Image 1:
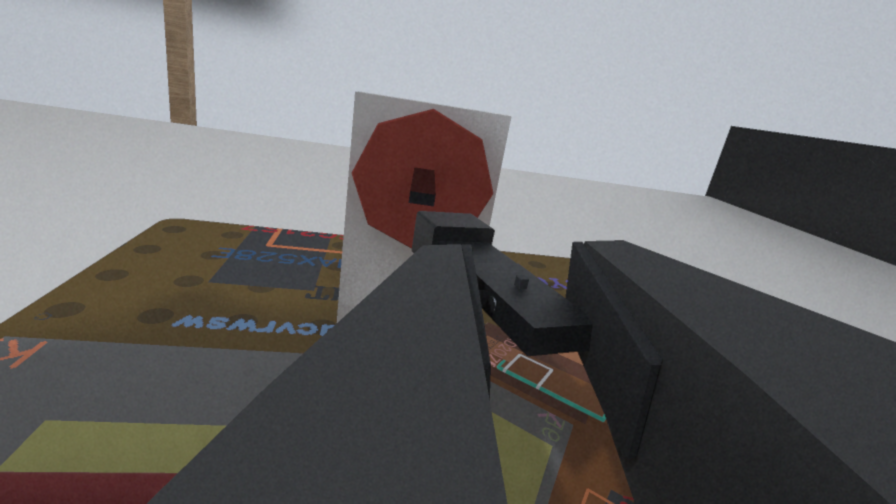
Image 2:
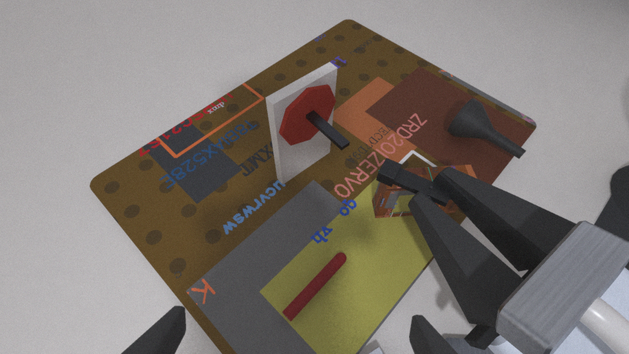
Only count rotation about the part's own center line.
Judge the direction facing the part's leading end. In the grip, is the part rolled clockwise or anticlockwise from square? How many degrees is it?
11° anticlockwise
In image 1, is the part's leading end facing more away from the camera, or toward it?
Away
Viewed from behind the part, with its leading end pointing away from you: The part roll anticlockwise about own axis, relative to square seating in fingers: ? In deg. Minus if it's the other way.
-11
